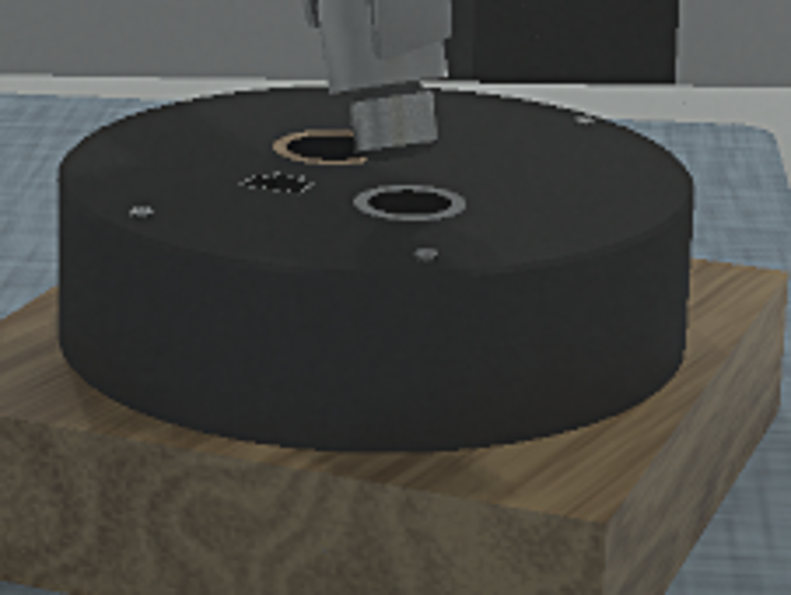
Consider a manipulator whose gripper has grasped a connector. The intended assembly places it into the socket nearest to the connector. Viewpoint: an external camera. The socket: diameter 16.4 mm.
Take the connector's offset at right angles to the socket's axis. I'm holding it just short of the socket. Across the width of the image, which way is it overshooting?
To the left.
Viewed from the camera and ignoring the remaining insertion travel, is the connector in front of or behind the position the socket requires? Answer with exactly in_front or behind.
in_front
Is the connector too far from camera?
No
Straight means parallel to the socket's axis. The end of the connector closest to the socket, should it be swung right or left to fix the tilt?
It should be swung left.
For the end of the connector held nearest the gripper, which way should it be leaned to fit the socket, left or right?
right
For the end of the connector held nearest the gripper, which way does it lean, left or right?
left
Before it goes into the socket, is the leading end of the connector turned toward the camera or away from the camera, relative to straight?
toward
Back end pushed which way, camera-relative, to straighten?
Toward the camera.
